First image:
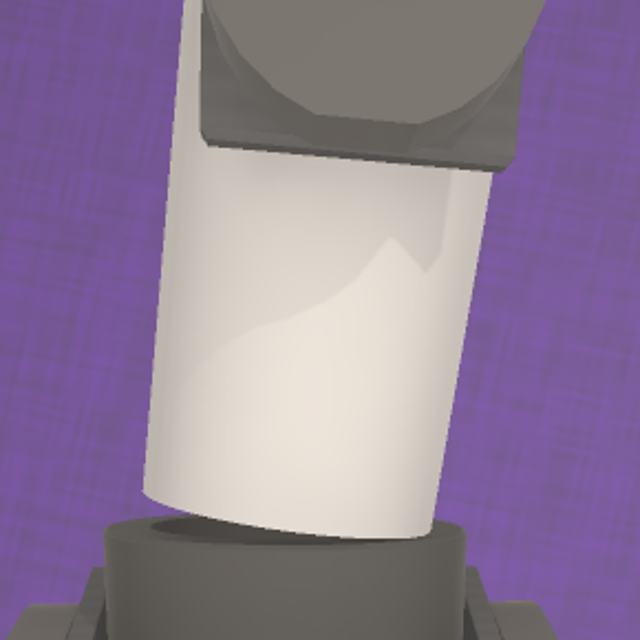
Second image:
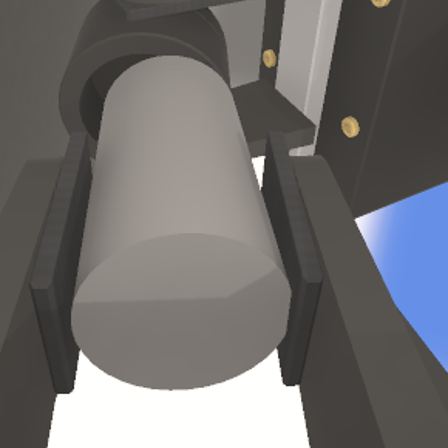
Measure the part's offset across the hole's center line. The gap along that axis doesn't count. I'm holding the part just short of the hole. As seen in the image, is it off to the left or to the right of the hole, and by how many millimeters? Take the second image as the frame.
To the right, 4.6 mm
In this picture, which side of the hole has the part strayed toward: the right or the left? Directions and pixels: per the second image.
It has strayed toward the right.
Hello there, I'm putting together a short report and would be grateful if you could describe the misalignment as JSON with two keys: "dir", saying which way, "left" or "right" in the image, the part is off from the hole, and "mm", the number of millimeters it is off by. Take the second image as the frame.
{"dir": "right", "mm": 4.6}
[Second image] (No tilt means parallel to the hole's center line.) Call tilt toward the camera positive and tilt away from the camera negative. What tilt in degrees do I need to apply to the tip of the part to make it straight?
+8°
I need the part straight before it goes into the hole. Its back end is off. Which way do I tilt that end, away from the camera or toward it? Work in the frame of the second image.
Away from the camera.
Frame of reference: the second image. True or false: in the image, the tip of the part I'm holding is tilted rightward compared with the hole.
False
